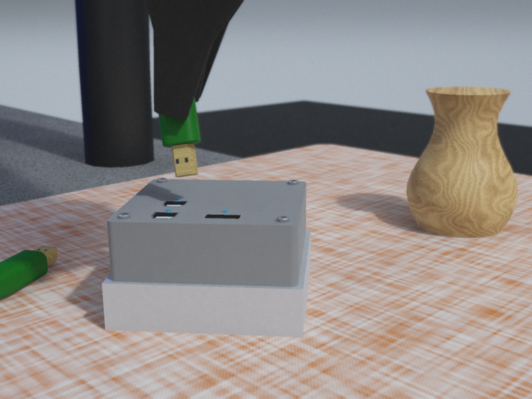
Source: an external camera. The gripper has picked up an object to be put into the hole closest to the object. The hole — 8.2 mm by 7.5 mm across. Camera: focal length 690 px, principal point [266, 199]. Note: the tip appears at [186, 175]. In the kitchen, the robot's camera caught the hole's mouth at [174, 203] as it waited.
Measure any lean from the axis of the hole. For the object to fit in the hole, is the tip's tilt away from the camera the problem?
No
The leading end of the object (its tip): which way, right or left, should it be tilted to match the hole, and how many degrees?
Left, 5°
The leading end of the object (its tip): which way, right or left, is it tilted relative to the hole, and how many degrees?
Right, 5°
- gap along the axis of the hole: 11 mm
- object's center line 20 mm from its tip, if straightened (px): [184, 123]
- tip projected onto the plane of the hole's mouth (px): [187, 203]
